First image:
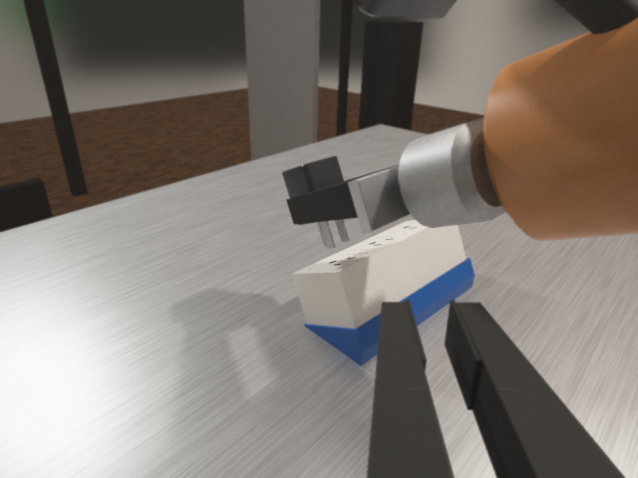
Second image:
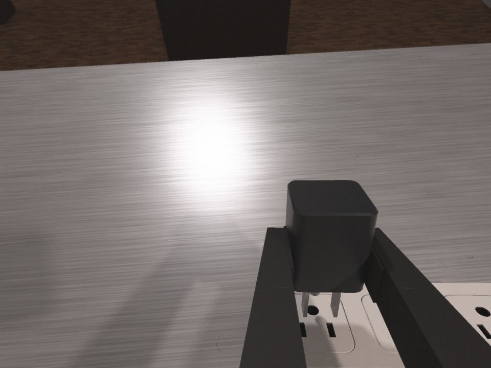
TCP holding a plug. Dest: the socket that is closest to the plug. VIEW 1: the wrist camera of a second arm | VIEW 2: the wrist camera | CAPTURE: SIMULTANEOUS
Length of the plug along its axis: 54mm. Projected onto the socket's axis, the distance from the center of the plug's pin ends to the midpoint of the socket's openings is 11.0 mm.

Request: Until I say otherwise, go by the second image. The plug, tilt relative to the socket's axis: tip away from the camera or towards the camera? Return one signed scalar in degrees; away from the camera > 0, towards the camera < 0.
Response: 0

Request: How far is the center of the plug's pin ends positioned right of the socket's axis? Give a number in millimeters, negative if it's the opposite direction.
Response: 0.0
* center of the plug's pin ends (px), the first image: (333, 245)
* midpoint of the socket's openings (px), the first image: (338, 261)
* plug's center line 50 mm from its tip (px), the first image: (311, 170)
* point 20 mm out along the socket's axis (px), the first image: (329, 232)
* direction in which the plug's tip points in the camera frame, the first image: [0.29, 0.95, 0.13]
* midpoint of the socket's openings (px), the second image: (314, 320)
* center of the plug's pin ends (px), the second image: (316, 302)
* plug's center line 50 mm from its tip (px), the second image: (328, 205)
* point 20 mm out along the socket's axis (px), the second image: (318, 287)
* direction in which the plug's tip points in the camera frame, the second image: [0.01, 0.90, 0.43]
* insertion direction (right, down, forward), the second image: [0.01, 0.90, 0.43]
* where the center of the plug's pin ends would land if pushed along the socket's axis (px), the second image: (314, 320)
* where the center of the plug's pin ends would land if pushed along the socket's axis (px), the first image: (338, 261)
